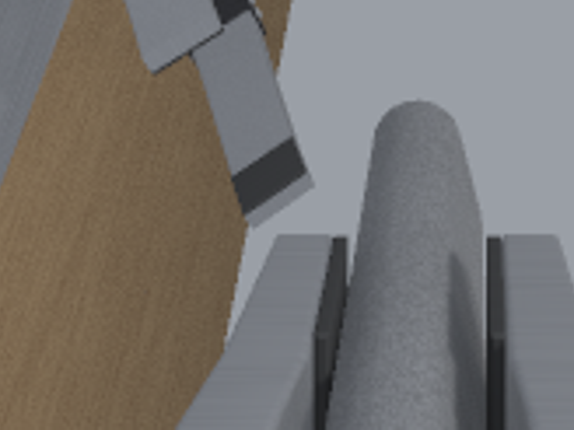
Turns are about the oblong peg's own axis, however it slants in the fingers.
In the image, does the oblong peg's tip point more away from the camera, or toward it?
Away

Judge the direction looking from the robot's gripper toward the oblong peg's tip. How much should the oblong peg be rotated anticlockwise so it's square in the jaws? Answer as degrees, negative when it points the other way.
-15
